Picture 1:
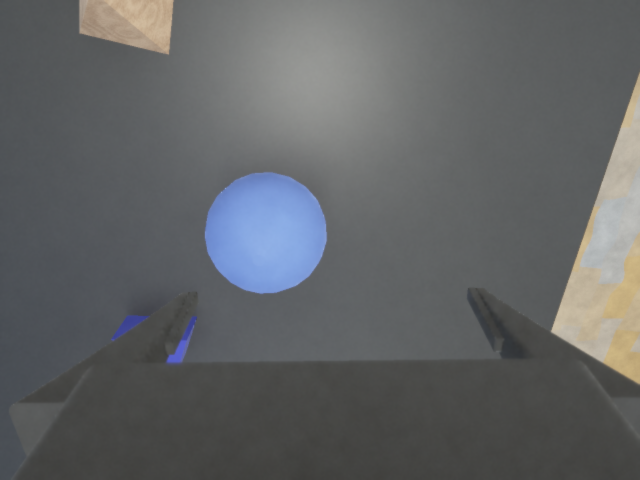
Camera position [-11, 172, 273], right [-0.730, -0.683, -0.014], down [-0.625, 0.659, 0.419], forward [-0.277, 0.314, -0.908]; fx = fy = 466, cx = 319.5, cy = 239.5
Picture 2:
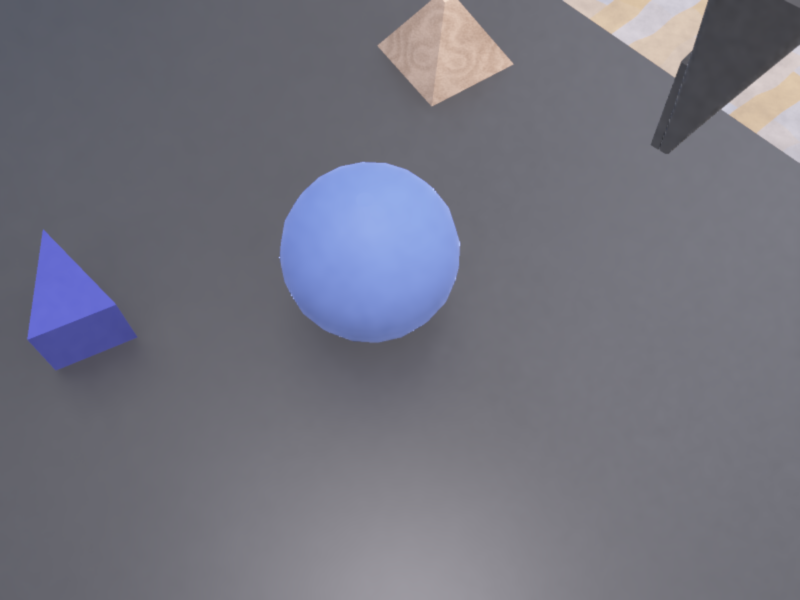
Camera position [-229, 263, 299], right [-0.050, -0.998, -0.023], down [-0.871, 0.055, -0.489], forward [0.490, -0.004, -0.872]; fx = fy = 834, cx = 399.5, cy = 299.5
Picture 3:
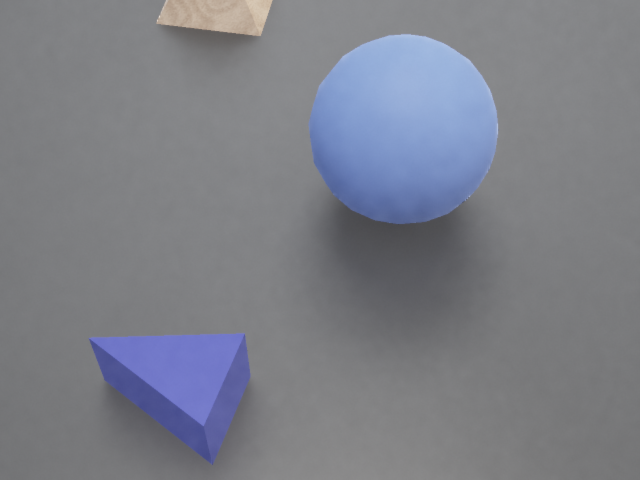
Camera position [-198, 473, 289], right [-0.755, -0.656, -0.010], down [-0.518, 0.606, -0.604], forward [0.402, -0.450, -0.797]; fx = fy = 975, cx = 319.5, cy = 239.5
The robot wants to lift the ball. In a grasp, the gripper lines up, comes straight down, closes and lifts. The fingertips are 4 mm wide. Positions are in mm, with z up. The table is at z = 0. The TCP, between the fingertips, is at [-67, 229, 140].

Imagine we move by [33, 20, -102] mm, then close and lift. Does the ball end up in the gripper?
No.

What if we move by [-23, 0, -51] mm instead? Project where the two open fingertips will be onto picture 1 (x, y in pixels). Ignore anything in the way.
[267, 266] and [468, 262]

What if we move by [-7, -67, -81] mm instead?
[344, 117] and [544, 113]

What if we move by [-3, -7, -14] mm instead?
[226, 268] and [476, 264]

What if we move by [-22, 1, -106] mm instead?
[277, 219] and [439, 216]
